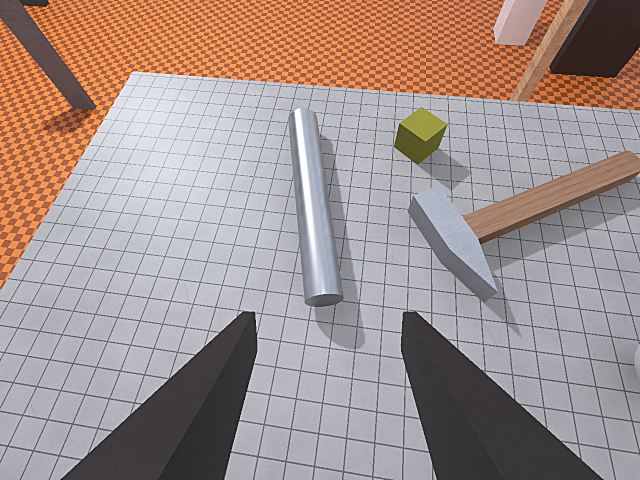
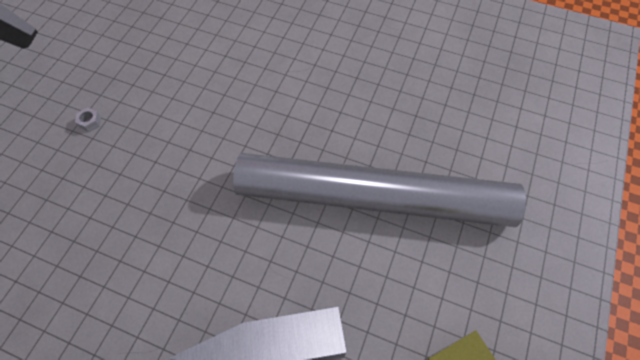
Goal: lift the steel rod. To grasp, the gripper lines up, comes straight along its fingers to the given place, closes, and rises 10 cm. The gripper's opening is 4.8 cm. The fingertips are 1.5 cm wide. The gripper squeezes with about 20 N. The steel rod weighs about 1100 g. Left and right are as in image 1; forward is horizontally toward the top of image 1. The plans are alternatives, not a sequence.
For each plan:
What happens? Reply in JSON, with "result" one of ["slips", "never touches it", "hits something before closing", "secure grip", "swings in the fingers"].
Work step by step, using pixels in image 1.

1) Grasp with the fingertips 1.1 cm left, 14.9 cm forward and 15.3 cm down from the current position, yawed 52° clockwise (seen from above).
Open fingertips: (299, 191) and (331, 225)
Their height above the table: 0.9 cm
Way in: a finger hits the steel rod at (307, 233).
Answer: {"result": "hits something before closing"}

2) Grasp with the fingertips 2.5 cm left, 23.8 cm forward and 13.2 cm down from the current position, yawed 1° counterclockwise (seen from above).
Open fingertips: (276, 121) and (324, 120)
Their height above the table: 3.0 cm
Way in: clear.
The fingers overlap it by 0.8 cm from their tips.
They meet a corner or a slope.
That's too steep for friction to hold.
Answer: {"result": "slips"}

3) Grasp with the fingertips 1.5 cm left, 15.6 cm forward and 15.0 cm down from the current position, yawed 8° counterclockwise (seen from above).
Open fingertips: (284, 202) and (335, 196)
Their height above the table: 1.2 cm
Way in: clear.
The fingers overlap it by 3.4 cm from their tips.
Width at the pads: 3.1 cm
Once gripped, the pads press on it head-on.
Weight: about 1100 g
Center of mass: (311, 197)
The pads can hold that.
Answer: {"result": "secure grip"}

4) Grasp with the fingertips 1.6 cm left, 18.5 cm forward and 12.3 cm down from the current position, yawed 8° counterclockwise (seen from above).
Open fingertips: (281, 158) and (334, 152)
Their height above the table: 3.9 cm
Way in: clear.
Between the pads: nothing. They close 0.5 cm to the side of it.
Answer: {"result": "never touches it"}

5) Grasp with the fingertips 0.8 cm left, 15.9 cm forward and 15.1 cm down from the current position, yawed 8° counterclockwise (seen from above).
Open fingertips: (292, 200) and (343, 194)
Their height above the table: 1.1 cm
Way in: clear.
The fingers overlap it by 3.5 cm from their tips.
Width at the pads: 3.0 cm
Once gripped, the pads press on it head-on.
Weight: about 1100 g
Center of mass: (311, 197)
The pads can hold that.
Answer: {"result": "secure grip"}
